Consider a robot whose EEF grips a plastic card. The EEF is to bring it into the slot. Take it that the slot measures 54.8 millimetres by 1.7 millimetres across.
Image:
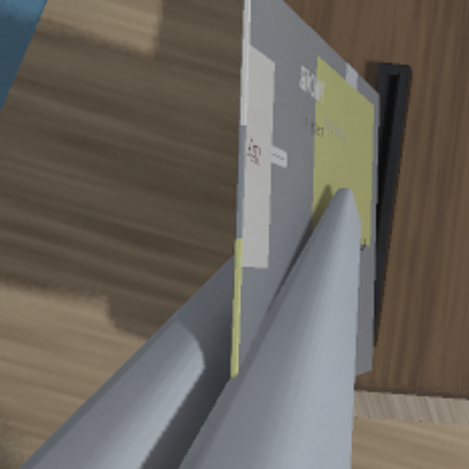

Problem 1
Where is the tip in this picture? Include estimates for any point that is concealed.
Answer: (373, 231)
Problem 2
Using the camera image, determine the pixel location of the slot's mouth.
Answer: (376, 199)
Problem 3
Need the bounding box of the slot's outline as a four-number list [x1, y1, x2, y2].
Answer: [354, 76, 397, 328]
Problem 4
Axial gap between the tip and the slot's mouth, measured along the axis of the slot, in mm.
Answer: Can't tell exactly when looking along the axis: about 0 to 25 mm. A side view would help.
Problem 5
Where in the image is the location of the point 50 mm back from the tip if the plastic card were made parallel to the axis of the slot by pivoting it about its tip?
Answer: (335, 173)
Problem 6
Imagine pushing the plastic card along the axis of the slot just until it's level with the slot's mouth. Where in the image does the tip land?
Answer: (380, 240)
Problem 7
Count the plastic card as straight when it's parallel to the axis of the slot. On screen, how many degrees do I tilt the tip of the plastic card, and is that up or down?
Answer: 7.1°, down
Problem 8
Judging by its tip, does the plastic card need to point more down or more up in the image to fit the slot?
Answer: down
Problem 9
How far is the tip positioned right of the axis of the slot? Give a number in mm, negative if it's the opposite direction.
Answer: 1
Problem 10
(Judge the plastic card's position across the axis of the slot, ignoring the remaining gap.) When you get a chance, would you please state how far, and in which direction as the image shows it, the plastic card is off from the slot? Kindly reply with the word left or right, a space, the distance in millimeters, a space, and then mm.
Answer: right 1 mm
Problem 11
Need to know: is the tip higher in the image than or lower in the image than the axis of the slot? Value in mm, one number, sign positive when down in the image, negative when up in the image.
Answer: 9
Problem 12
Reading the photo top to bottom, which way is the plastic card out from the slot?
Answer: Toward the bottom
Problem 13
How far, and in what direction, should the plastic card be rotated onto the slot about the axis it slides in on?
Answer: 4.9 degrees clockwise
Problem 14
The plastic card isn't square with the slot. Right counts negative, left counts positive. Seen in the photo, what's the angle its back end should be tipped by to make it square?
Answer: -3.5°
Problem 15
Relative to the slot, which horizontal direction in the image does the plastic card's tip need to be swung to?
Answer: Left
